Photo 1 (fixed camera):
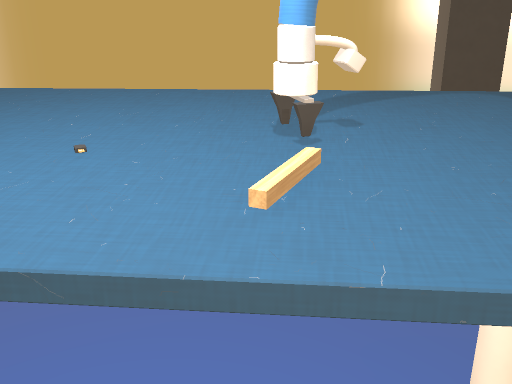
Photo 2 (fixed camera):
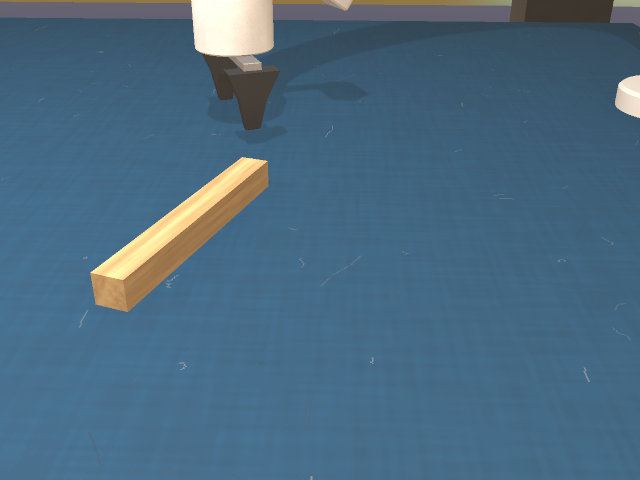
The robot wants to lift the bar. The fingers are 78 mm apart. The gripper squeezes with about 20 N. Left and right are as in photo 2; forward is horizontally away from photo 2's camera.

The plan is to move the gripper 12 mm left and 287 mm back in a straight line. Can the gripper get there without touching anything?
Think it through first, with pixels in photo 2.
Path of the gripper's tip: [238, 112] to [152, 301]
Height above the table: 15 mm to 15 mm
After 67 mm, a finger hits the bar at [242, 157].
Answer: No.
